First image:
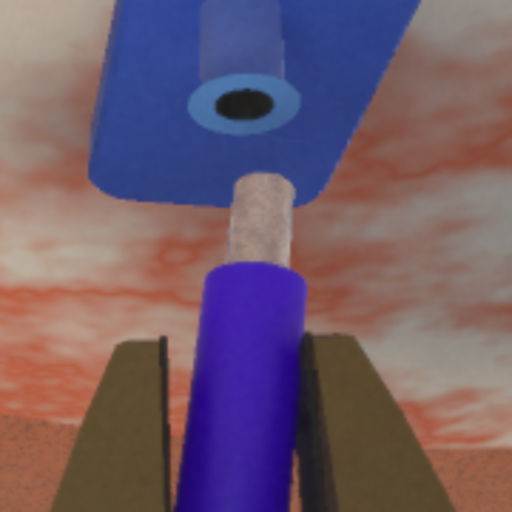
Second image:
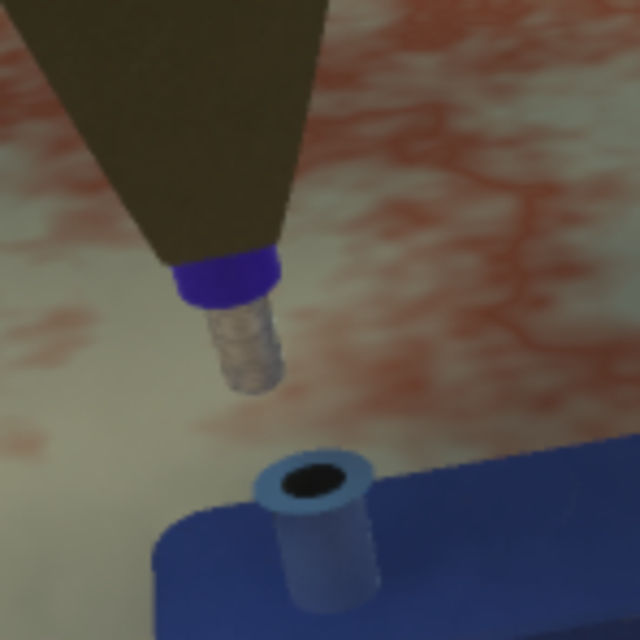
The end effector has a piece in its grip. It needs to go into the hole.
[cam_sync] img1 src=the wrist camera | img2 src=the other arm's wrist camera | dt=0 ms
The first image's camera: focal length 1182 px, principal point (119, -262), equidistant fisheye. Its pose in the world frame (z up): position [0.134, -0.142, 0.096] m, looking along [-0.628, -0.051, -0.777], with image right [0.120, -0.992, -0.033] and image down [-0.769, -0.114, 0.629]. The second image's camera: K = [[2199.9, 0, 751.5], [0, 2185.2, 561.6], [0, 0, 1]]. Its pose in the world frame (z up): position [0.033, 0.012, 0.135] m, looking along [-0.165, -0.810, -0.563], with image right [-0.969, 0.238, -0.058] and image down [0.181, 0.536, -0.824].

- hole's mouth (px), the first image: (244, 105)
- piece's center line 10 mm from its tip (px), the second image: (232, 289)
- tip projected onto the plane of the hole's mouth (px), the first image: (260, 88)
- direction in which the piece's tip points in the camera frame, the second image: [0.07, 0.75, 0.66]
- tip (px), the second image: (257, 382)
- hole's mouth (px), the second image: (313, 481)
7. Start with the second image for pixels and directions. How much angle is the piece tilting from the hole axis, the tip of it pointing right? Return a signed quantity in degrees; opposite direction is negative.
2.5
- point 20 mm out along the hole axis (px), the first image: (250, 287)
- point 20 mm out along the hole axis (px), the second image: (274, 286)
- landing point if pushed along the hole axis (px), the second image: (278, 482)
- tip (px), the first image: (264, 182)
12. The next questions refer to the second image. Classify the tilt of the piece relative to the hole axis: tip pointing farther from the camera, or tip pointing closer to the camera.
farther
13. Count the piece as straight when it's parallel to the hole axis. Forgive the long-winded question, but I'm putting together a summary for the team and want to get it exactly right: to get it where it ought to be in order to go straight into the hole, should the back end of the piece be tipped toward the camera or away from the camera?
Away
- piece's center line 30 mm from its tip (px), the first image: (234, 489)
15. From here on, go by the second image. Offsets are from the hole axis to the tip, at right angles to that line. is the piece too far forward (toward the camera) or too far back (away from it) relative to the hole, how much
too far back, 1.1 mm
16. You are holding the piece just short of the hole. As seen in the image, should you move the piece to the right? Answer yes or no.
Yes
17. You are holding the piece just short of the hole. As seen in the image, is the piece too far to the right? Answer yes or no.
No
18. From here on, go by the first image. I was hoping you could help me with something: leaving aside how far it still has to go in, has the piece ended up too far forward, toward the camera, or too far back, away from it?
forward
